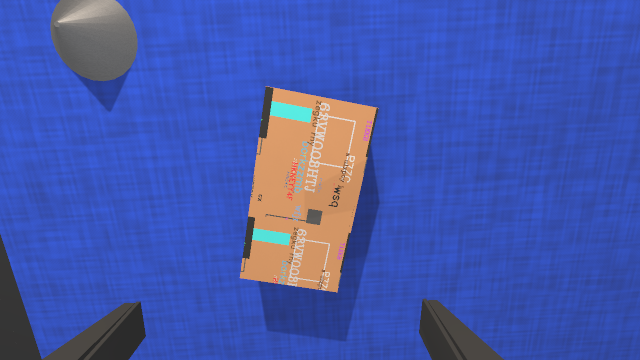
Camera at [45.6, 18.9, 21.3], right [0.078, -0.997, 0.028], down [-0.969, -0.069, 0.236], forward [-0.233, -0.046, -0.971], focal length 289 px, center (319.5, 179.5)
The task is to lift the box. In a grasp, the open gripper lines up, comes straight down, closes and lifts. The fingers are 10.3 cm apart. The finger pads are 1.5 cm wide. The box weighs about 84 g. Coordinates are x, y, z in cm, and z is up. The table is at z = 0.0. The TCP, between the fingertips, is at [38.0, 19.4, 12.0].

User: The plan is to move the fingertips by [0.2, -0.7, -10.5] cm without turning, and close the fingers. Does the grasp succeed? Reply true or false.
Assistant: true

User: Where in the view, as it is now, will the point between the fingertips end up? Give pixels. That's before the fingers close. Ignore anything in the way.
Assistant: [307, 214]

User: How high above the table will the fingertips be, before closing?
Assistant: 1.5 cm

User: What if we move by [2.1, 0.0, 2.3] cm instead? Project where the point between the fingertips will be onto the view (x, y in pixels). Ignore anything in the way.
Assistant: [280, 310]

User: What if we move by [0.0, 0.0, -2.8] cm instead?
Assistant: [289, 274]

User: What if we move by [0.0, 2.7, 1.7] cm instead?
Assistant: [191, 352]
